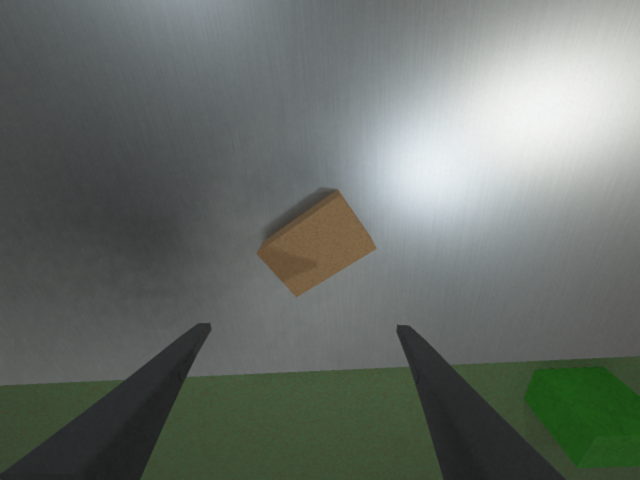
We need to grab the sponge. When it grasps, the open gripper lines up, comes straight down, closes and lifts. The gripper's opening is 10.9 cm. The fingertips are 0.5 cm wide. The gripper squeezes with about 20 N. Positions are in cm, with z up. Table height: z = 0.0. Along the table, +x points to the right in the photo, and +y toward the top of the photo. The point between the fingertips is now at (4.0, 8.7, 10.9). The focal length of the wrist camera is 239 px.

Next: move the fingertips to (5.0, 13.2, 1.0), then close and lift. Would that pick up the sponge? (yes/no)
no
